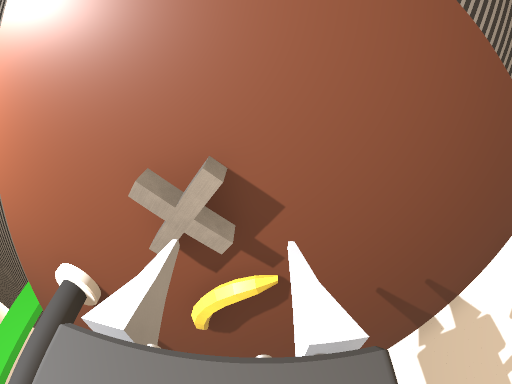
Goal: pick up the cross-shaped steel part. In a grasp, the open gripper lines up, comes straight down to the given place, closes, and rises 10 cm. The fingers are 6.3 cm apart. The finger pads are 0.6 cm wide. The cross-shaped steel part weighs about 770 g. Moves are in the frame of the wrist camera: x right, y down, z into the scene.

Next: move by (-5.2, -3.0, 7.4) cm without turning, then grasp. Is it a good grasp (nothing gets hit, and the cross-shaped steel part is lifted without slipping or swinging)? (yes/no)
no

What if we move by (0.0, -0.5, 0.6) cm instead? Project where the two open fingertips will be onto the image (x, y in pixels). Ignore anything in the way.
(181, 232) and (286, 233)
